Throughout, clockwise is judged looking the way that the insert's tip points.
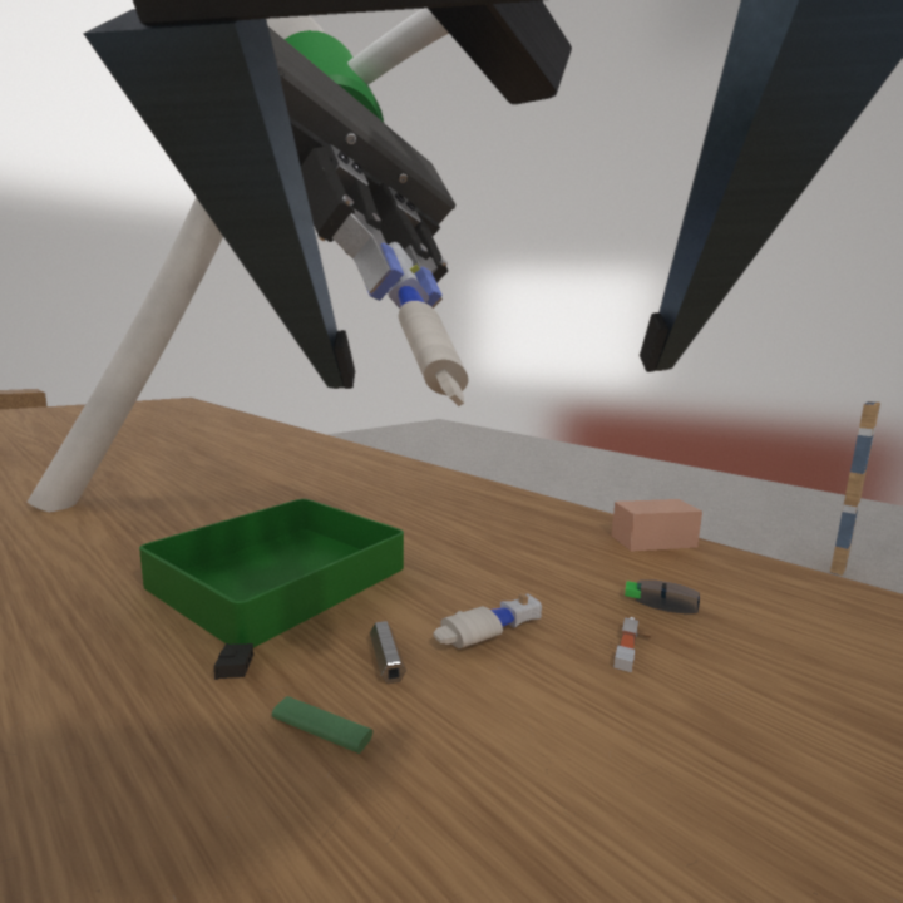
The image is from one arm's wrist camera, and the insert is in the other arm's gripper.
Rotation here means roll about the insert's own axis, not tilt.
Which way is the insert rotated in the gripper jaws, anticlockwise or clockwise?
Anticlockwise
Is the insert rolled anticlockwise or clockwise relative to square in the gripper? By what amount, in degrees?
18° anticlockwise
